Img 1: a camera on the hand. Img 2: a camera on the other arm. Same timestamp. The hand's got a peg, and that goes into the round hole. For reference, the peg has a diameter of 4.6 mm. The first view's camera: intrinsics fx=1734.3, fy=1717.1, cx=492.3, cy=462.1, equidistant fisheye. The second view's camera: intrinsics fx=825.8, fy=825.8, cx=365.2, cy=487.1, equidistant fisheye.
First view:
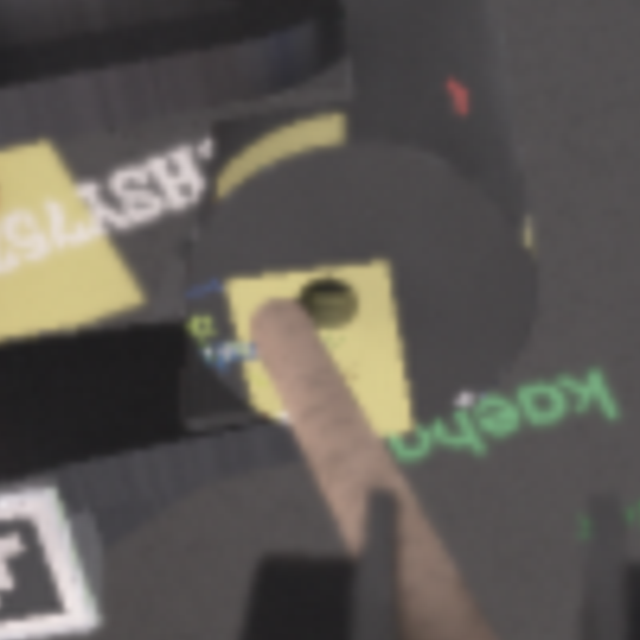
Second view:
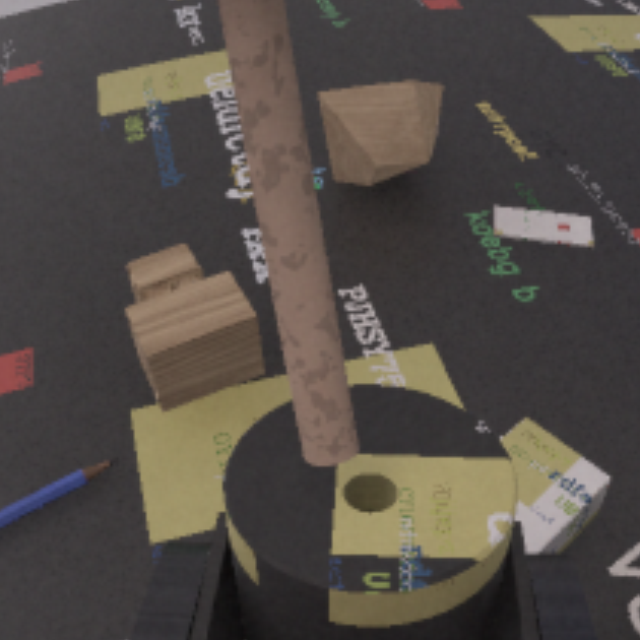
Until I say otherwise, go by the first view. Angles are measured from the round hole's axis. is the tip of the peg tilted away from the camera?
yes

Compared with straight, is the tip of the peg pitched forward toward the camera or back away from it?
The tip is pitched back away from the camera.

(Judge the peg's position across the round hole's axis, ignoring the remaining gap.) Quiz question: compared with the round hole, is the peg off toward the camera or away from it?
Toward it

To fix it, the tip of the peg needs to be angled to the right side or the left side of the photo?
It needs to be angled to the right side.

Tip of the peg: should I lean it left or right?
Right.

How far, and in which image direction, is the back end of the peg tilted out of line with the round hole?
13° to the right

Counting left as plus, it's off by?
3.6 mm
